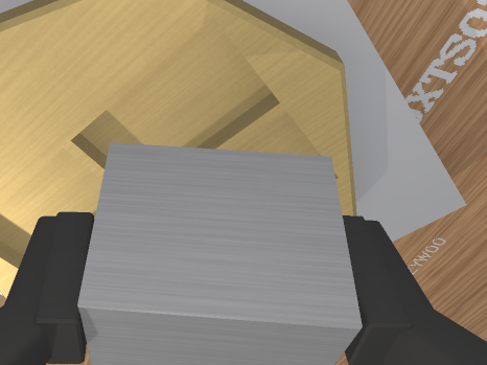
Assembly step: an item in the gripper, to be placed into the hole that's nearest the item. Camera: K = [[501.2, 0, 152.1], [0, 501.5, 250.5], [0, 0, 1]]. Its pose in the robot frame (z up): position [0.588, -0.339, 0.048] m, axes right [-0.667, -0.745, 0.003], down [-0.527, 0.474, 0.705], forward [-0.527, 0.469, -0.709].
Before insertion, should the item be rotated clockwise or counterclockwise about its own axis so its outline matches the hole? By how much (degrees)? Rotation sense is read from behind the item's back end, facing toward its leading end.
counterclockwise, 43°

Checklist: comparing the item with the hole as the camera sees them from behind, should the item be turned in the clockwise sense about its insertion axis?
No

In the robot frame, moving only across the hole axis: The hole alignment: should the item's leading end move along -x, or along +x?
+x

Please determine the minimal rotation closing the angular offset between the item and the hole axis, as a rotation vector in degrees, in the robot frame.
[10, 3, 0]

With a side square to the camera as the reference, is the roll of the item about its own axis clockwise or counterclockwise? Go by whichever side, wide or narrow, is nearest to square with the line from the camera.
clockwise

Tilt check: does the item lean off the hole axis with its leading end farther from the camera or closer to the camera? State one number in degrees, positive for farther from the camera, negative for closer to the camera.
-8

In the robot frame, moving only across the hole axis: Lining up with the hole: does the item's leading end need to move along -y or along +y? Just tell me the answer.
+y

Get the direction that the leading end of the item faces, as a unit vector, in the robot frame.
[0.06, -0.17, -0.98]

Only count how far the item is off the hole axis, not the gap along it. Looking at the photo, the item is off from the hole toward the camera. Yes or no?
No

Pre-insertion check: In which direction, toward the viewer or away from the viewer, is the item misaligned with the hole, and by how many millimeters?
Away from the viewer, 4.1 mm
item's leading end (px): [213, 191]
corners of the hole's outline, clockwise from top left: [70, 140], [213, 17], [280, 103], [141, 201]
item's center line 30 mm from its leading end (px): [210, 312]
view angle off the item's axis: 47°
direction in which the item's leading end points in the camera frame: [0.09, -0.80, 0.59]
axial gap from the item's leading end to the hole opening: 24.0 mm
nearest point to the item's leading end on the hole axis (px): [175, 180]
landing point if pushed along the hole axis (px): [204, 132]
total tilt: 10°
